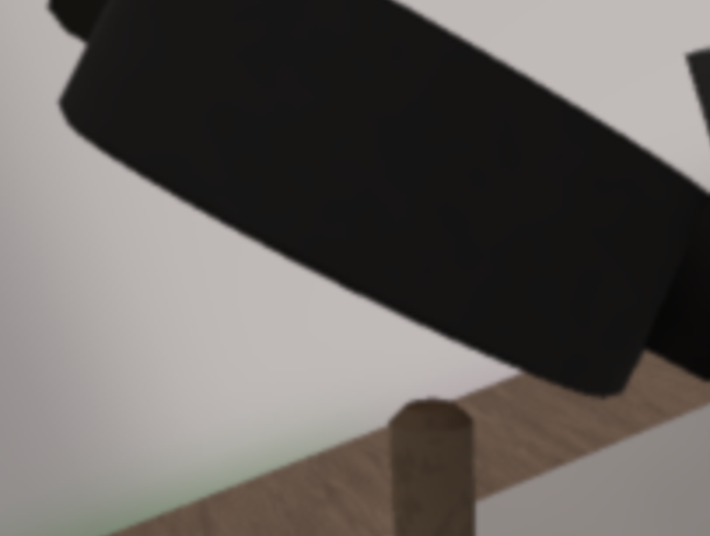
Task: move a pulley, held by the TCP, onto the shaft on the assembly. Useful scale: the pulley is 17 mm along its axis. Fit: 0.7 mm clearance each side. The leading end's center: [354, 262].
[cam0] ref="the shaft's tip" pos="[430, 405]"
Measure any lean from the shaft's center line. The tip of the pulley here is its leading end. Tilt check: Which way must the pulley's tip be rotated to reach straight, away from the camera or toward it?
The tip must be rotated 7° away from the camera.
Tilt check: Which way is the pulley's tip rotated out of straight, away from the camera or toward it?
The tip is rotated 7° toward the camera.
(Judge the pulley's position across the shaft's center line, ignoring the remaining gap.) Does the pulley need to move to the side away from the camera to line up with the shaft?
Yes
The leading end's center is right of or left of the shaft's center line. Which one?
left
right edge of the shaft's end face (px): [456, 404]
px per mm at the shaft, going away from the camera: 3.5
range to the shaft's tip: 13.4 cm
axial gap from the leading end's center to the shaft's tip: 12.6 mm
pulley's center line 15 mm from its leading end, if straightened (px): [344, 60]
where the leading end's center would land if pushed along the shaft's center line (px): [361, 420]
